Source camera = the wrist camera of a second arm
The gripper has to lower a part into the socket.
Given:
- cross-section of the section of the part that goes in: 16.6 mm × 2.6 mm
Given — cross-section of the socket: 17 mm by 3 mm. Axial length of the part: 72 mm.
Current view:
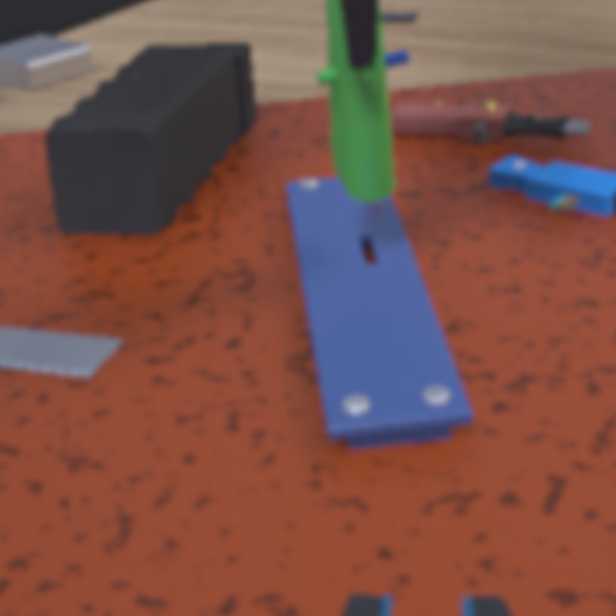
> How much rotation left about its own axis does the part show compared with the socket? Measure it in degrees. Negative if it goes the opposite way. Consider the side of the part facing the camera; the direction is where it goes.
-11
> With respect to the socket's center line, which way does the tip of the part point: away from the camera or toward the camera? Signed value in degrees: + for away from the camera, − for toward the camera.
20
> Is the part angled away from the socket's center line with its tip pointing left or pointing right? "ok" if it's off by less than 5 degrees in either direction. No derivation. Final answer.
ok
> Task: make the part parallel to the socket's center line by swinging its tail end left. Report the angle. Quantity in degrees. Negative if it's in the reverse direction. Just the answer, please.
0
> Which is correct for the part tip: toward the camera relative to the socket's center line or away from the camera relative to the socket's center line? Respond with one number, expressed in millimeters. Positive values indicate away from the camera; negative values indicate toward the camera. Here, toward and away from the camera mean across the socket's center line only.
0.1
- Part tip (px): (364, 193)
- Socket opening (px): (368, 248)
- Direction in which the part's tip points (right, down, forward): [0.01, 0.73, 0.69]
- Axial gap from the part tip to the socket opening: 13.3 mm
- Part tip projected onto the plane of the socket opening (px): (368, 248)
